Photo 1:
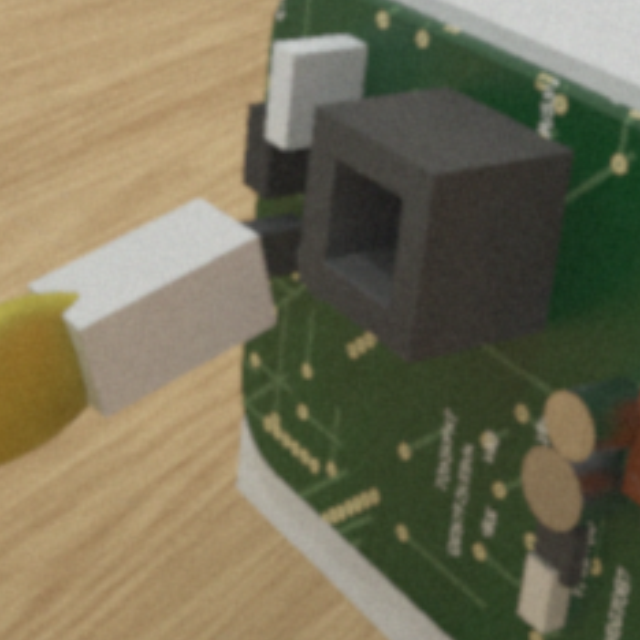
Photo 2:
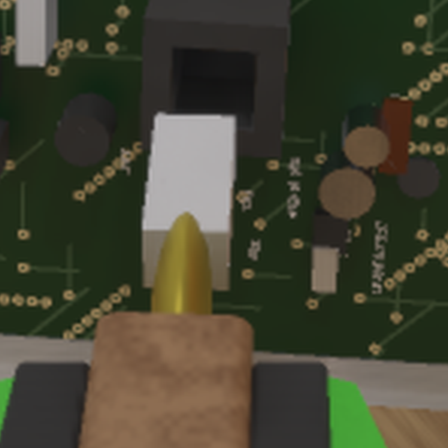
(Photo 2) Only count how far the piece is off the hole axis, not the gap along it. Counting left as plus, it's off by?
0.8 mm
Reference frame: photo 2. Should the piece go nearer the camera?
Yes
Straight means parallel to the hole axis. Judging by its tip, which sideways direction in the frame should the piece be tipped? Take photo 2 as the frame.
Right
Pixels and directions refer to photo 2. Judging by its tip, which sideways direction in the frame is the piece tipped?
Left
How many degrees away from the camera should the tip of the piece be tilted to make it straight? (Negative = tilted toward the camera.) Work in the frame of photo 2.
16.7°
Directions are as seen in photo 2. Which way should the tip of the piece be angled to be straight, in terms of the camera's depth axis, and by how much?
Away from the camera, 16.7°
